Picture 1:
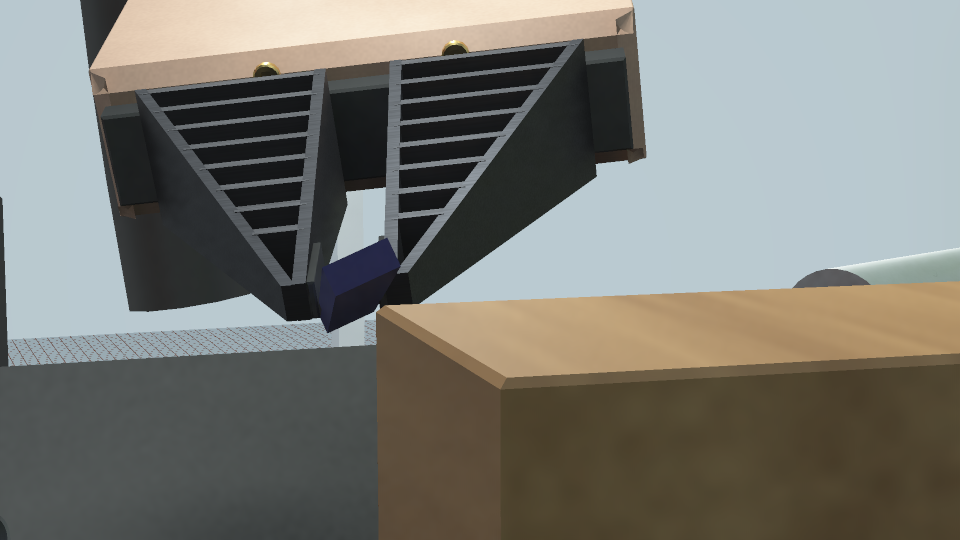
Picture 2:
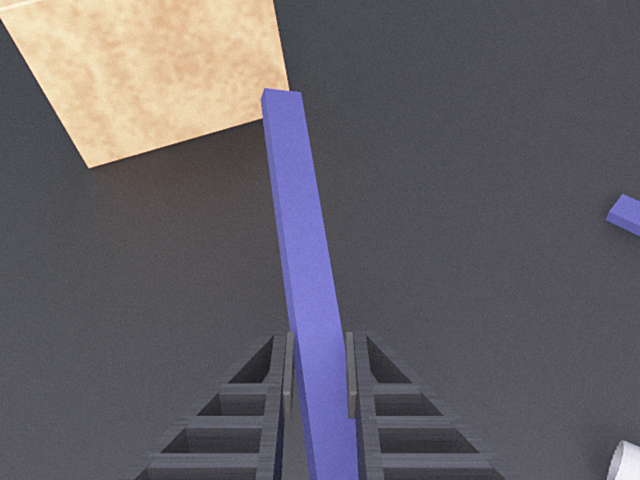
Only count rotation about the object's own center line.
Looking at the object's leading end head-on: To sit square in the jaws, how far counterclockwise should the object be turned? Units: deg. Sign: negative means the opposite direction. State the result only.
-19

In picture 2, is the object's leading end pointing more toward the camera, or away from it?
away

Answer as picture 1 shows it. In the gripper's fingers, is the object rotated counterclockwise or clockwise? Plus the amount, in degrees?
19° counterclockwise

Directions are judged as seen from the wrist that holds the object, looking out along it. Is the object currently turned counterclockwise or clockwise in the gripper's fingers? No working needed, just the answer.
clockwise
